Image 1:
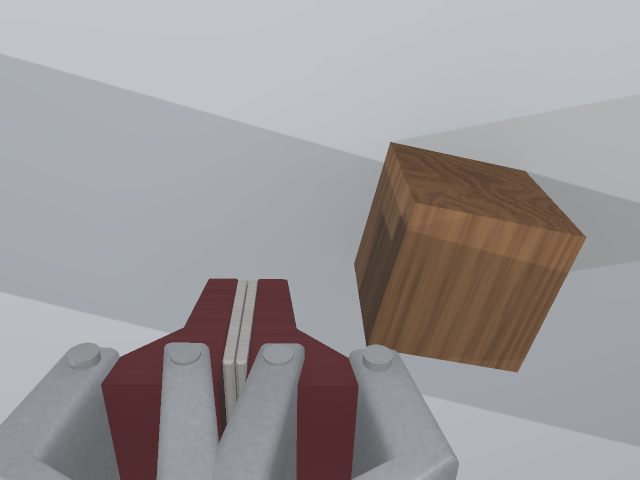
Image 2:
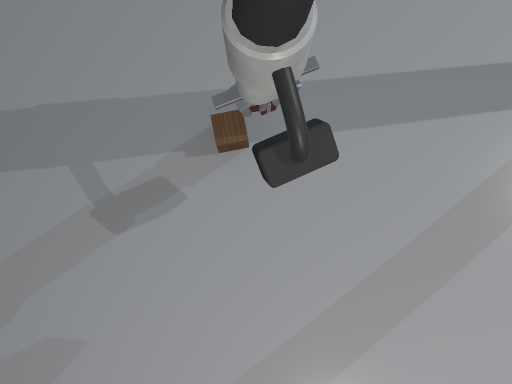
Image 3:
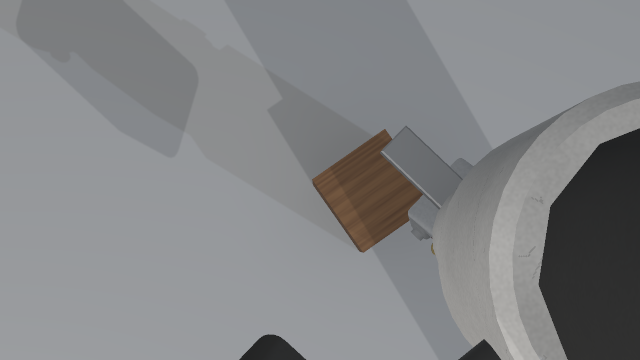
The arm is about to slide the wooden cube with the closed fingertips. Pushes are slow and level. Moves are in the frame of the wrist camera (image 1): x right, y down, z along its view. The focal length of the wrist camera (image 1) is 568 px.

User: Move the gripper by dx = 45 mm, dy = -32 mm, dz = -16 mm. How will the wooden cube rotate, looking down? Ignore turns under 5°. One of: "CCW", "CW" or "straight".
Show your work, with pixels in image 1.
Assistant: The push goes from [249, 322] to [499, 152].
In image 1, it goes mostly right.
The center of mass is at [451, 252]. Projected to the push's height, it's at [464, 280].
The push's line passes above the center of mass.
Pushing right, above the center of mass, turns it clockwise.
Answer: CW

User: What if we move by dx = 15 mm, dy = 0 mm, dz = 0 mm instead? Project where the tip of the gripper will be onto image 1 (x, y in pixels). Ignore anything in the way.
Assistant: [322, 322]

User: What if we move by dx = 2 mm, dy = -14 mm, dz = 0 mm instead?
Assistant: [258, 255]
